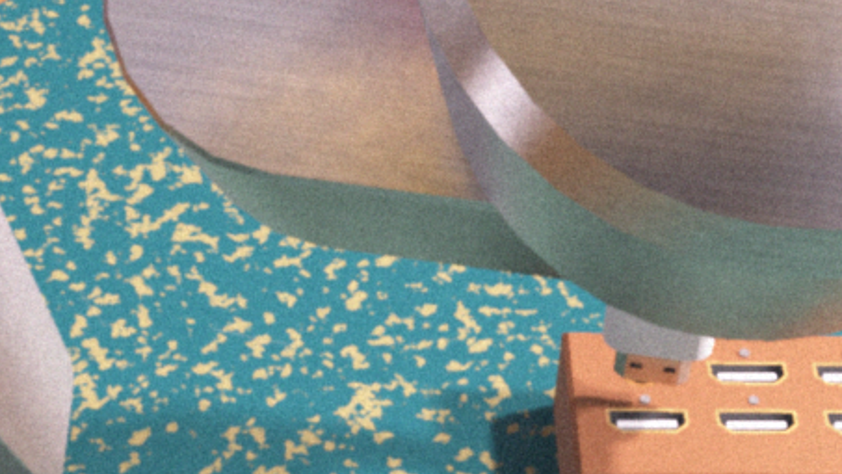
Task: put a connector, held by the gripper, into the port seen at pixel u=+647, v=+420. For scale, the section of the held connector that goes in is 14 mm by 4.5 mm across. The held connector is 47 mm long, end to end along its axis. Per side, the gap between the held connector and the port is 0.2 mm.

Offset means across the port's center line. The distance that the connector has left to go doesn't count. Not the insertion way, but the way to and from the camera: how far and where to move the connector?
5 mm closer to the camera
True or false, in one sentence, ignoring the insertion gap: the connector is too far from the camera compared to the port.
True, it is too far from the camera.
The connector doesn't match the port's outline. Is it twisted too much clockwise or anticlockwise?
clockwise
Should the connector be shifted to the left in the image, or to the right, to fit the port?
It should be shifted to the right.
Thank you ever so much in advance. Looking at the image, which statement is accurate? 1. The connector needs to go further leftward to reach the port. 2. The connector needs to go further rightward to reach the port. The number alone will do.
2
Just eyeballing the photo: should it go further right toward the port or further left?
It should go further right.
